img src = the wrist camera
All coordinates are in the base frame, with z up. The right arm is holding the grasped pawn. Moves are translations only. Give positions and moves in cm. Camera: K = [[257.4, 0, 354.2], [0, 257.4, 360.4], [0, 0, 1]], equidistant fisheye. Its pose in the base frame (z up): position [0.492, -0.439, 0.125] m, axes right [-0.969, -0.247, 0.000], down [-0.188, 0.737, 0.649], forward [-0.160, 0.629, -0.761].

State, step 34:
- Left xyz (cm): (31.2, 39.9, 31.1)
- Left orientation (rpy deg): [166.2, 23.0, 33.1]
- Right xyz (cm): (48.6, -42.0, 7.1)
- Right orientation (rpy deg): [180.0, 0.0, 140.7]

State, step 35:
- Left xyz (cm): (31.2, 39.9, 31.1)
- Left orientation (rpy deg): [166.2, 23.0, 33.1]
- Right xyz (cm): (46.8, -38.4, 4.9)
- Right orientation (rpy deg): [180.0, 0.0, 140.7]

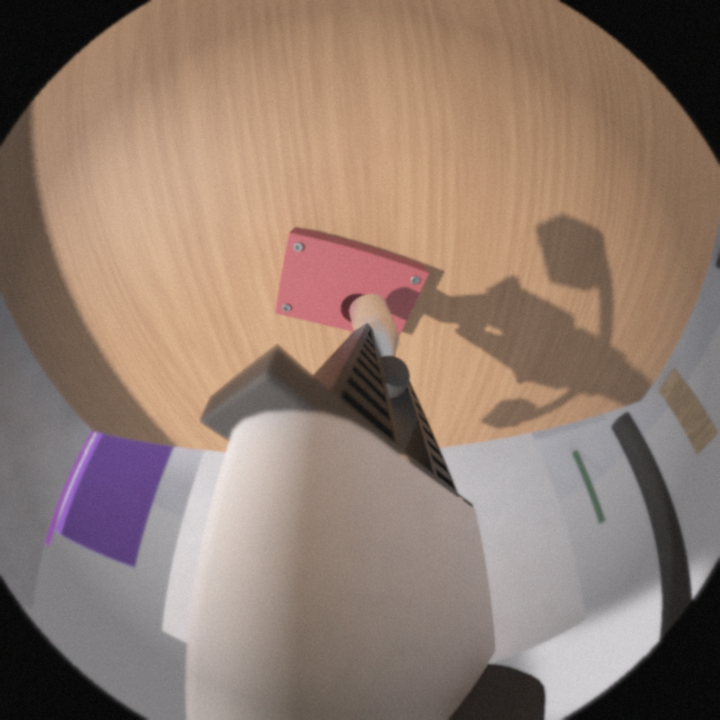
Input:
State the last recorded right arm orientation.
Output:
[180.0, 0.0, 140.7]

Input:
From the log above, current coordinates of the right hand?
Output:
(46.8, -38.4, 4.9)

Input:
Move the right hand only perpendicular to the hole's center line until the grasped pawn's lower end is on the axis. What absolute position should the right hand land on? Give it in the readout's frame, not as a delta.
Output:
(47.0, -37.4, 4.9)

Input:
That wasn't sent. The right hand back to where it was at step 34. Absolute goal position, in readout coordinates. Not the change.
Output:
(48.6, -42.0, 7.1)

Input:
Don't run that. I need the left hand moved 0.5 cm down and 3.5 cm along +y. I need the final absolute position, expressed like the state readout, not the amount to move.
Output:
(31.2, 43.4, 30.6)
